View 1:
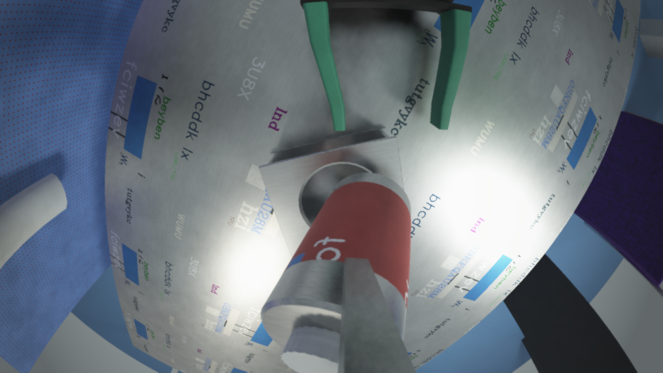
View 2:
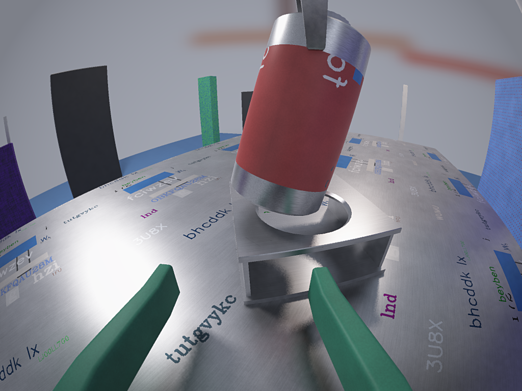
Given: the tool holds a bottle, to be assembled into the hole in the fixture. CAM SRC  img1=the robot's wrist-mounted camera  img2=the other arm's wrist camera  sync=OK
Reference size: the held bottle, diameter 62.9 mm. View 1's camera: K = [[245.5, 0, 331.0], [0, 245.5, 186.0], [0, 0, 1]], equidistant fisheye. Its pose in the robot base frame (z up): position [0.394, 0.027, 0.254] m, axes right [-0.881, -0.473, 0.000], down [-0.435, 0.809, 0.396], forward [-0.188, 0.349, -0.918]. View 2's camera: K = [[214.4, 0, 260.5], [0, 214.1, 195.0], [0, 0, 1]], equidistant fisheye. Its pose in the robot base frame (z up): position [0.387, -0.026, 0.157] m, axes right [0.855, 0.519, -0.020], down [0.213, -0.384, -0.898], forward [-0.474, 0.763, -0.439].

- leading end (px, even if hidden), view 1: (369, 209)
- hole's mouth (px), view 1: (342, 203)
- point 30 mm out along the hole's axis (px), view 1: (343, 224)
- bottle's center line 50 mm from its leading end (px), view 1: (356, 254)
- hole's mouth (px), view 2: (303, 206)
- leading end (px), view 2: (275, 193)
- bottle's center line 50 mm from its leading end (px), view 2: (297, 121)
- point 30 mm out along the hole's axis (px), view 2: (306, 165)
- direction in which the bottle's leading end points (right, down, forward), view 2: [-0.26, 0.89, 0.37]
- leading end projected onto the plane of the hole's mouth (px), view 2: (275, 205)
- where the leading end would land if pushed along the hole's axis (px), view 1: (367, 204)
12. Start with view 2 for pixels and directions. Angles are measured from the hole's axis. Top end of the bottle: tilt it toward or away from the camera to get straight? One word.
toward
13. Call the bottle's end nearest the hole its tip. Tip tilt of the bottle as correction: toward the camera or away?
As correction, the tip should be tilted 6° away from the camera.
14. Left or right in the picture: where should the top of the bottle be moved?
Left
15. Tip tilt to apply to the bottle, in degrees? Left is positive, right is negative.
-16°
